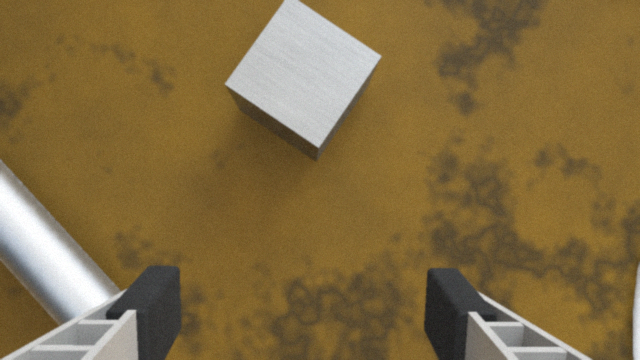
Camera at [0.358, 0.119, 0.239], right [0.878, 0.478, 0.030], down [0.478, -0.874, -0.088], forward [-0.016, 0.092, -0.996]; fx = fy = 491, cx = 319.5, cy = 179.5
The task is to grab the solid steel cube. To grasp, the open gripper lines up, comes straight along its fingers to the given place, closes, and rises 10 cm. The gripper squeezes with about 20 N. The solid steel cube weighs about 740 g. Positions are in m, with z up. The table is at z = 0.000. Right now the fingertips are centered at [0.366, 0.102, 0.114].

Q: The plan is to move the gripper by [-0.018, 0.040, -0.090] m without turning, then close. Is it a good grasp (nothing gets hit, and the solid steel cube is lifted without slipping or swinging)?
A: No.

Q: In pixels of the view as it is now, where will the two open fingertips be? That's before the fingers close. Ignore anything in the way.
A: [242, 165] and [380, 167]

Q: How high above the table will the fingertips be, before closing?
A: 0.024 m
